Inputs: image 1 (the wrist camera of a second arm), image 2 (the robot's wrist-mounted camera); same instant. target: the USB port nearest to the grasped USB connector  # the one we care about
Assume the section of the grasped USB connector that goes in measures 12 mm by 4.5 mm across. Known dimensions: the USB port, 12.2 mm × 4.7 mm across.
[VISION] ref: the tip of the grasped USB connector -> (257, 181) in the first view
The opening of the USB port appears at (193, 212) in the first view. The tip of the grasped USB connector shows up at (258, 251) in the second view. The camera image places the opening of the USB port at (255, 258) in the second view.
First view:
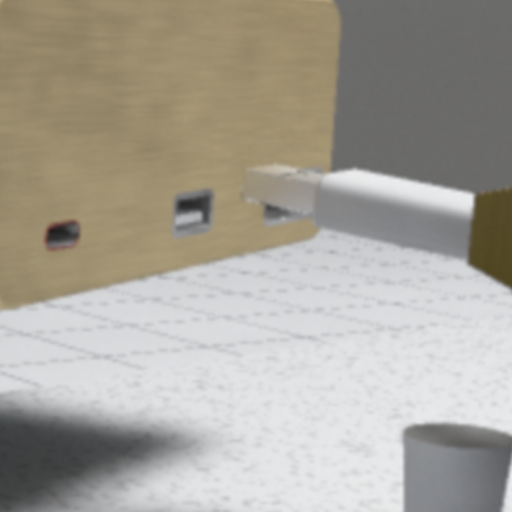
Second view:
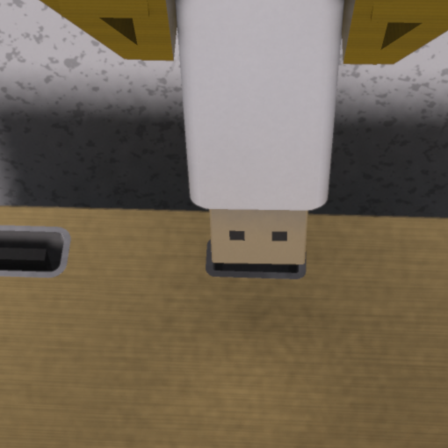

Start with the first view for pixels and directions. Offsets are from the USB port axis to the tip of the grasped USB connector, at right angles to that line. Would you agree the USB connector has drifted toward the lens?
Yes

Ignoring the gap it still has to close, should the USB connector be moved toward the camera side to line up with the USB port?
No
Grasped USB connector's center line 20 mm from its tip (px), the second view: (258, 139)
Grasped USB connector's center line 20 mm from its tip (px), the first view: (384, 208)

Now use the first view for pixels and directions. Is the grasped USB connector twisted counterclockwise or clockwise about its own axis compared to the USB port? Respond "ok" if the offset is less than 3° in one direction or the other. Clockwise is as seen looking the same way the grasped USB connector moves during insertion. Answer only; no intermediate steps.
ok

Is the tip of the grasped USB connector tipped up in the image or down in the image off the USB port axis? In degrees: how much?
6° up

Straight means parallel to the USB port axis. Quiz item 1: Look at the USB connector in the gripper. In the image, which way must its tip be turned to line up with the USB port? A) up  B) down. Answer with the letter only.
B
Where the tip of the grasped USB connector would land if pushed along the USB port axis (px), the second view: (256, 291)

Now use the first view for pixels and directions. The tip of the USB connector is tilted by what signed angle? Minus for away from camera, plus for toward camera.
+2°

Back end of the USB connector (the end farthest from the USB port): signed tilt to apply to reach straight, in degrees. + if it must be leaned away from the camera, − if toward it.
-2°
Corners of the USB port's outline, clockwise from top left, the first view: (176, 200), (211, 194), (209, 225), (174, 231)
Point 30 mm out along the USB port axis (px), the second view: (260, 119)
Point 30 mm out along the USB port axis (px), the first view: (380, 231)
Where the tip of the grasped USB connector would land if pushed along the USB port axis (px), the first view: (194, 175)

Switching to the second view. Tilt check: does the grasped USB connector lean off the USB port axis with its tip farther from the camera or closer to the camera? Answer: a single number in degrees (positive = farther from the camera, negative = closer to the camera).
-7

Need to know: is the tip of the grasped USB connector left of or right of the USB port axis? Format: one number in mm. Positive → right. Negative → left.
0.3

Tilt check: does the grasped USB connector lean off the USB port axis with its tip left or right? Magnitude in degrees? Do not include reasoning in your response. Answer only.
1° right

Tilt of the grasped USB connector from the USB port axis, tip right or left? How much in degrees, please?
1° right
